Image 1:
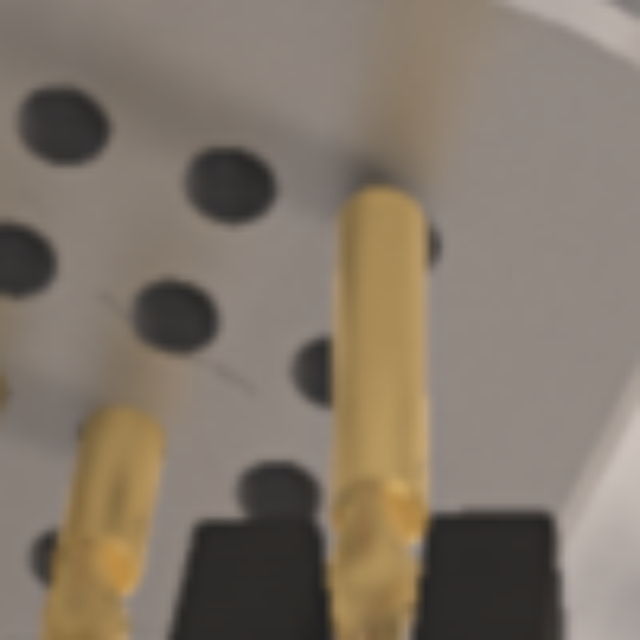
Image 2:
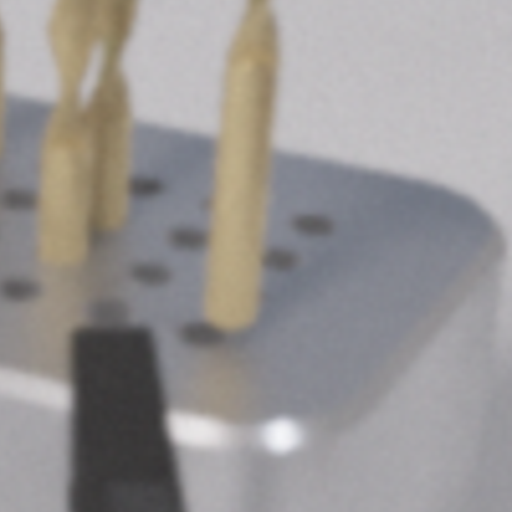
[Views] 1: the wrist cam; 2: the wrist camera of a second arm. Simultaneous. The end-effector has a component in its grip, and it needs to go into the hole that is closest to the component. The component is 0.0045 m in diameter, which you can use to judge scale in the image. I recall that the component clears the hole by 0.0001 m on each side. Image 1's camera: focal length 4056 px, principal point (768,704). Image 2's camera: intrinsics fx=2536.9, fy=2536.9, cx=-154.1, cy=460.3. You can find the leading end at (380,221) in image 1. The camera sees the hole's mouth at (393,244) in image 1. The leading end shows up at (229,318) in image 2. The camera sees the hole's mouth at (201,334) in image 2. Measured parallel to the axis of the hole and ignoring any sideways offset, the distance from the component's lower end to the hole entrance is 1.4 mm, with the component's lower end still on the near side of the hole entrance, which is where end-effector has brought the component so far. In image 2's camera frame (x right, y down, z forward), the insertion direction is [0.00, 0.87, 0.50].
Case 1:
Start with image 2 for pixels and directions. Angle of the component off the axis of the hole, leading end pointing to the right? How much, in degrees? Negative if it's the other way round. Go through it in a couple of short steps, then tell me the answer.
Leading end at (229,318)
20 mm back along its center line: (248,108)
If it were straight, that would be at (248,101)
The difference has a component of 1.2 px to the right
At about 12.28 px/mm, that's 1.2 / 12.28 = 0.1 mm
Its tail end leans asin(0.1 / 20) = 0° that way
So: 0
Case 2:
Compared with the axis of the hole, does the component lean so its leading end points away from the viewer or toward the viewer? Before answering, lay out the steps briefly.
If it were straight, the component would be seen about 64° from end-on
It's seen about 60° from end-on
Its tail end leans 64 - 60 = 4° toward the viewer, so its leading end points away from the viewer
So: away
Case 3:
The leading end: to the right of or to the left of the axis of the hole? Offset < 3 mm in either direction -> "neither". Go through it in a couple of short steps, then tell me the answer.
Leading end at (229,318), hole at (201,334)
Gap along the axis ≈ 1.4 mm
Pushed straight in, it lands at (228,333)
Its miss has a component of 27.1 px to the right
Scale that way ≈ 11.65 px/mm
Offset = 27.1 / 11.65 = 2.3 mm
So: neither
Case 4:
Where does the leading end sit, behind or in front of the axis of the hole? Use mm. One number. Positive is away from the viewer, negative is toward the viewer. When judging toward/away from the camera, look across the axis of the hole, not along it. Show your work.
Image 2: leading end at (229,318), hole at (201,334)
Image 1: leading end at (380,221), hole at (393,244)
Let g be the gap along the axis, d the offset away from image 2's camera, and s the offset to the right in image 2
s ≈ 2.3 mm
In image 2 it looks 1.5 mm out along the axis: 0.89 g + 0.45 d = 1.5
In image 1 it looks -0.8 mm across the axis (right is positive): -0.99 d - 0.11 s = -0.8
Solving: g = 1.4 mm, d = 0.6 mm
So: 0.6
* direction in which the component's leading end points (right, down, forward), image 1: [-0.07, -0.64, 0.76]
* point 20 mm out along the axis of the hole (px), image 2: (218,118)
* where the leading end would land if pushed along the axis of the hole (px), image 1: (382,206)
